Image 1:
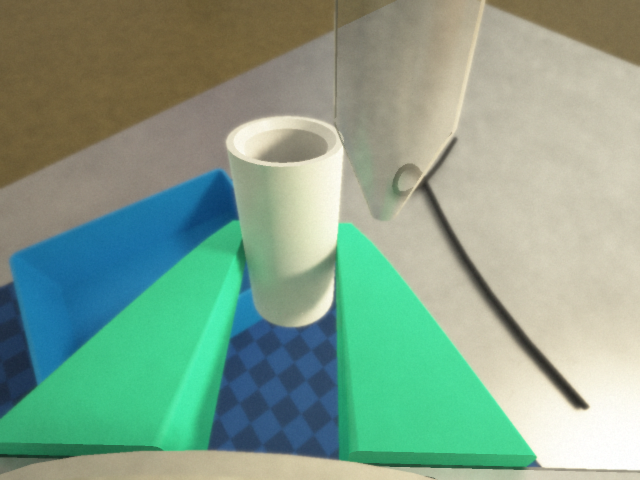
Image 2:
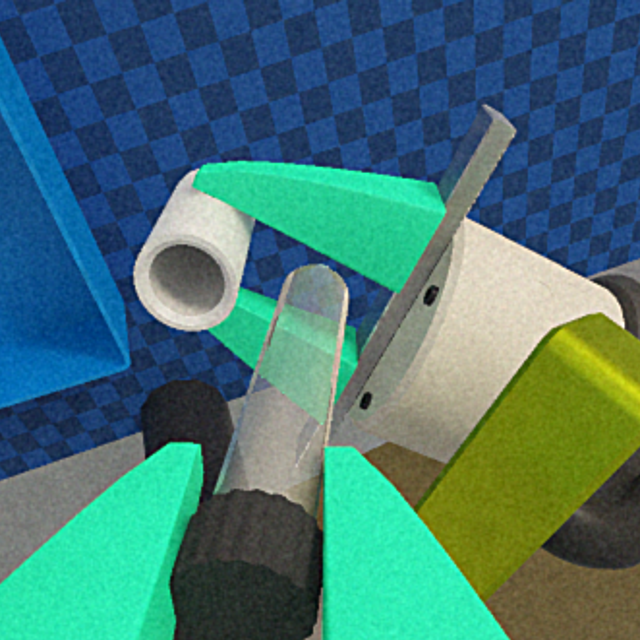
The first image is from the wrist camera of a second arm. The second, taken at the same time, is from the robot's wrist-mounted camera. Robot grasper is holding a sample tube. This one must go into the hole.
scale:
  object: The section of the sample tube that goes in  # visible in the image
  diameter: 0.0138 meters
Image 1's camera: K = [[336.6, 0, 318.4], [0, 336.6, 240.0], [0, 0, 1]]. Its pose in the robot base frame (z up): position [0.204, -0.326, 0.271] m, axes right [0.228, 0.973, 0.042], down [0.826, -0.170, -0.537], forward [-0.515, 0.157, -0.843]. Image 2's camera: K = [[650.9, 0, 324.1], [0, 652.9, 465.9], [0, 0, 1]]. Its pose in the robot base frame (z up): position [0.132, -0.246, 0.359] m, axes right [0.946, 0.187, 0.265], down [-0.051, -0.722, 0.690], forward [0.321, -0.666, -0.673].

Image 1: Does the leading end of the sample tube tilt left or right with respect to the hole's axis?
right

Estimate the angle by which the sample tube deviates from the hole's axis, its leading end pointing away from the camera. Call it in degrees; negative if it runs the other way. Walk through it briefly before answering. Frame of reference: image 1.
If it were straight, the sample tube would be seen about 54° from end-on
It's seen about 59° from end-on
Its rear end leans 59 - 54 = 5° away from the camera, so its leading end points toward the camera
Answer: -5

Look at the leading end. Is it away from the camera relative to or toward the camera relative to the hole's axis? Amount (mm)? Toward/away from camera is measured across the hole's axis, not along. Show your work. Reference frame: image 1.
Image 1: leading end at [383, 214], hole at [285, 138]
Image 2: leading end at [321, 272], hole at [186, 284]
Let g be the gap along the axis, d the offset away from image 1's camera, and s the offset to the right in image 1
s ≈ 16.2 mm
In image 1 it looks -10.2 mm out along the axis: 0.91 g + 0.41 d - 0.05 s = -10.2
In image 2 it looks 25.4 mm across the axis (right is positive): -1.0 d - 0.01 s = 25.4
Solving: g = 1.2 mm, d = -25.6 mm
Answer: toward, 25.6 mm

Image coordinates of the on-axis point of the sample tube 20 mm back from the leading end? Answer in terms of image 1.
[401, 46]

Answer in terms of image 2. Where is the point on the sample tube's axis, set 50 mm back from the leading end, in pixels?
[289, 402]

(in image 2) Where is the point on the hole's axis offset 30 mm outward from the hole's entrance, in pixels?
[159, 354]

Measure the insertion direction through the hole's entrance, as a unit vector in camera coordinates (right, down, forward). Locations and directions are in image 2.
[0.00, -0.65, 0.76]

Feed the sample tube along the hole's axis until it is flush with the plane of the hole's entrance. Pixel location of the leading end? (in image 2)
[321, 270]

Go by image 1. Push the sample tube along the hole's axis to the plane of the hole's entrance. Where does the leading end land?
[382, 220]

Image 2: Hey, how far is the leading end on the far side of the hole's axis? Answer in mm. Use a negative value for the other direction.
-10.9

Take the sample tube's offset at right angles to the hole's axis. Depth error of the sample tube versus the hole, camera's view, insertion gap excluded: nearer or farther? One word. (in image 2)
nearer
